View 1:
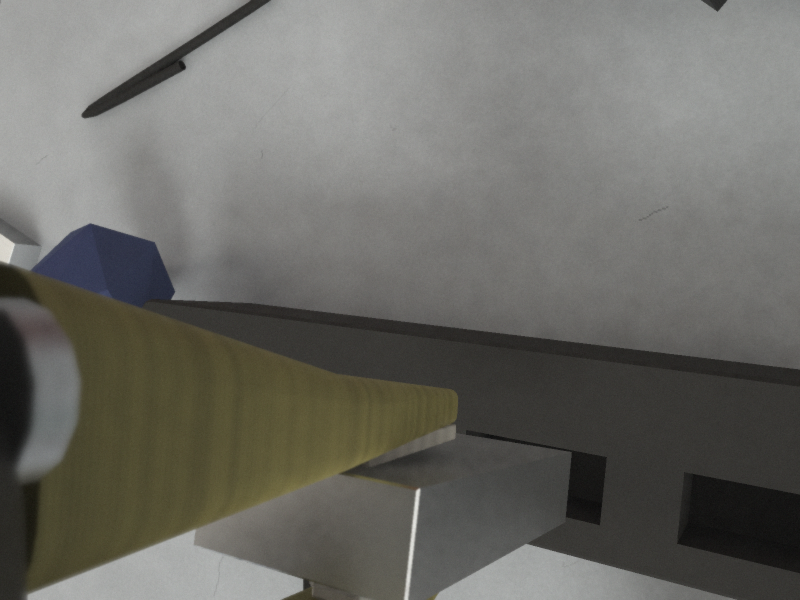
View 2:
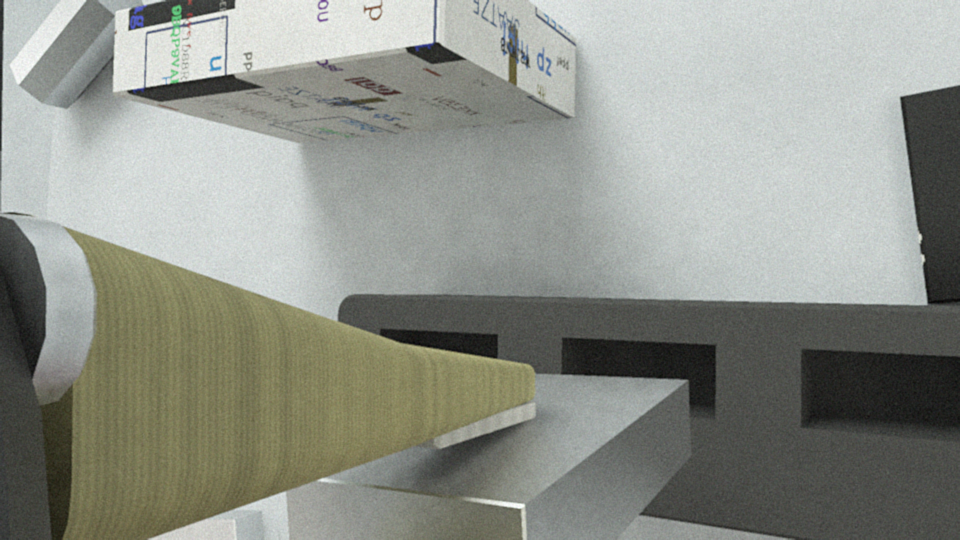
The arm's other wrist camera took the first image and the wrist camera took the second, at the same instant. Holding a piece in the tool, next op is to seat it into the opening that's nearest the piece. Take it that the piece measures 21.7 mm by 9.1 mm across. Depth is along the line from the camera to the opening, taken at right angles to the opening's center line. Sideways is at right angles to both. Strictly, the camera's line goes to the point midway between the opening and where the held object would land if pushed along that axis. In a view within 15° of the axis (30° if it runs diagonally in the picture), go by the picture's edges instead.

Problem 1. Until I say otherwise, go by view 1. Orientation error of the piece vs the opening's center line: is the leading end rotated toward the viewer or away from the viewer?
Away

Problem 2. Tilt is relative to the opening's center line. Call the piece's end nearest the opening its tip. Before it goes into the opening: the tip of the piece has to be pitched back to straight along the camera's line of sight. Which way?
Toward the lens

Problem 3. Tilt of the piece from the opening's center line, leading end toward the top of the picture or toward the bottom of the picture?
Down

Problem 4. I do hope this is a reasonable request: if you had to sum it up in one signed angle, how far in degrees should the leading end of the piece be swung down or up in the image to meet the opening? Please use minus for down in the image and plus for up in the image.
+4°

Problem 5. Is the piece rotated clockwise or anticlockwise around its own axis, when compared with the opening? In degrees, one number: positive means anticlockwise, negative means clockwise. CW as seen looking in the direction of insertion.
+2

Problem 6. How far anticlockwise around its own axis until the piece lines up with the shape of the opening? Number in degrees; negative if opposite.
-2

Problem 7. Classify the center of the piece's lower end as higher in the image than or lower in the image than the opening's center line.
Higher

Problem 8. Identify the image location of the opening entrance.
(529, 475)

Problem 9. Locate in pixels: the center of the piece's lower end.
(491, 472)

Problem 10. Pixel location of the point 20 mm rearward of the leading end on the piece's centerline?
(430, 487)

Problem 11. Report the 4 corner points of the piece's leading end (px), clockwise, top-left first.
(425, 427), (572, 451), (565, 522), (418, 490)

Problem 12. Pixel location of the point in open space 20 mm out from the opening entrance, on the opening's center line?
(481, 502)

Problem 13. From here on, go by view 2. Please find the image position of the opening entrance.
(634, 376)

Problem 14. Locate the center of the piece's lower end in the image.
(604, 411)

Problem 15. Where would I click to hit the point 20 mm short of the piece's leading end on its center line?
(538, 454)

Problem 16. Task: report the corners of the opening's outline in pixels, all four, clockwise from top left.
(561, 337), (716, 344), (715, 419), (560, 405)

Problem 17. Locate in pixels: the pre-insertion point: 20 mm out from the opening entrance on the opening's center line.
(585, 391)

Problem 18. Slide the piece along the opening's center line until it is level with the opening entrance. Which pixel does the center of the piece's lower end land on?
(639, 398)

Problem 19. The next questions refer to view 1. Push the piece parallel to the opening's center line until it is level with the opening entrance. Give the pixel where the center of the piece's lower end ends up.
(527, 454)
